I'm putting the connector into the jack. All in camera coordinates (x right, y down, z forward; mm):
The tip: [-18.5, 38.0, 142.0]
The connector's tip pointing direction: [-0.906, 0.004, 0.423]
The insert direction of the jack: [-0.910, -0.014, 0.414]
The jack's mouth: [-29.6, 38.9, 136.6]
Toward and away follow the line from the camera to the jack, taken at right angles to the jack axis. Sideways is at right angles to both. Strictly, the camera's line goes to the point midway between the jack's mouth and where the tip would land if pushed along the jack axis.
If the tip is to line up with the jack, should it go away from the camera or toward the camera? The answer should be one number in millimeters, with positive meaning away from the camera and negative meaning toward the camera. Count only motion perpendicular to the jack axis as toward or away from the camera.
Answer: -8.8
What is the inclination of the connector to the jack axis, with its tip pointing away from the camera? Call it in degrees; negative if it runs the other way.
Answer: 1
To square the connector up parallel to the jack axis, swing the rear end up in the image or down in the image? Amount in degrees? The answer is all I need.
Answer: 1° down
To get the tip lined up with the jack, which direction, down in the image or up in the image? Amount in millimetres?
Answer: 4.0 mm down
